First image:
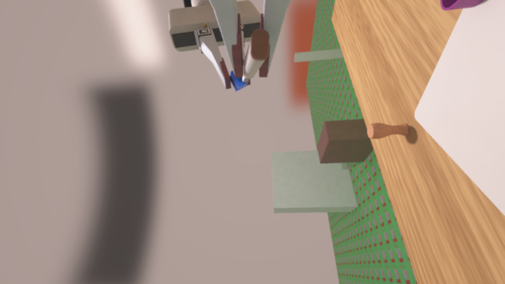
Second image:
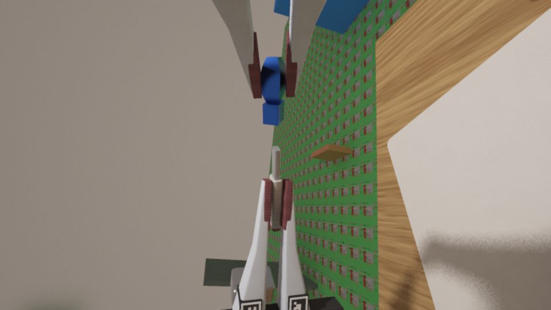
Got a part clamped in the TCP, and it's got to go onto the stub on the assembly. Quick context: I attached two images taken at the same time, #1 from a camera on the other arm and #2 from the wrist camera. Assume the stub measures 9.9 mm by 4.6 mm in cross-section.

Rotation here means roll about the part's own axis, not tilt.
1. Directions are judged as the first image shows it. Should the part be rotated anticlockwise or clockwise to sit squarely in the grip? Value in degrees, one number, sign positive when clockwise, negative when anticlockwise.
17
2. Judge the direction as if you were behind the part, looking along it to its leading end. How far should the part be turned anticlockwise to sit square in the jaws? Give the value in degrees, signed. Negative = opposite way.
17
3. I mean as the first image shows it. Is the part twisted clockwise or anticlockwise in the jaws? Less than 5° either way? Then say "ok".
anticlockwise
